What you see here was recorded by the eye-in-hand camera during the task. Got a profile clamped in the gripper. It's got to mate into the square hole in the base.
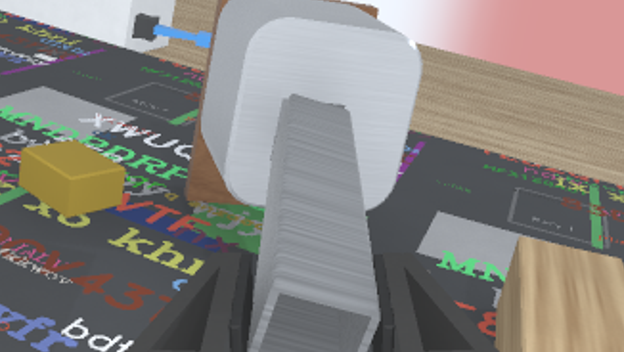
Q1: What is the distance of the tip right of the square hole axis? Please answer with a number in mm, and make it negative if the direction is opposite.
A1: 0
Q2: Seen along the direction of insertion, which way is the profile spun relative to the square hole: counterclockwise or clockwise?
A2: It's spun clockwise.
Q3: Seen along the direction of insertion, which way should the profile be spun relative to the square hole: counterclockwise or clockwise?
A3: It should be spun counterclockwise.
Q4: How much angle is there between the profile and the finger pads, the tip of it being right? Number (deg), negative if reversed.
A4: 0
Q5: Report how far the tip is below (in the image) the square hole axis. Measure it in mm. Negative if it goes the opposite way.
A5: -2
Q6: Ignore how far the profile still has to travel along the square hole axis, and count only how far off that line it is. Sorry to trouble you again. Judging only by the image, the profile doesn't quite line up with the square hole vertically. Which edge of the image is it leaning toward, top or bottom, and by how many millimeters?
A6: Top, 2 mm
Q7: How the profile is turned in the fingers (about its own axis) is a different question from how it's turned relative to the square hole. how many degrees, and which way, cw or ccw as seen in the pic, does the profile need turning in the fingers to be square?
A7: 17° ccw
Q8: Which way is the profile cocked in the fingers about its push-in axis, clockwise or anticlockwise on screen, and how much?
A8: clockwise, 17°
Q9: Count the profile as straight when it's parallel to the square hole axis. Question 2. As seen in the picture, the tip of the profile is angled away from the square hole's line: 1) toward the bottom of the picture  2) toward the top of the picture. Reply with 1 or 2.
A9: 1
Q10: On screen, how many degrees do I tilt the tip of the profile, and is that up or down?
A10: 2°, up
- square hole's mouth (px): (307, 133)
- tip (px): (311, 131)
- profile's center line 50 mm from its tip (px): (311, 220)
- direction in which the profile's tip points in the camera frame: [0.00, -0.20, 0.98]
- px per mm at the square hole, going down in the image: 3.9
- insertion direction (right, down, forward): [-0.29, -0.22, 0.93]
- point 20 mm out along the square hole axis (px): (334, 164)
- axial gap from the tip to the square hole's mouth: 3 mm
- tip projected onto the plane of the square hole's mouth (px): (307, 126)
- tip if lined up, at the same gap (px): (311, 137)
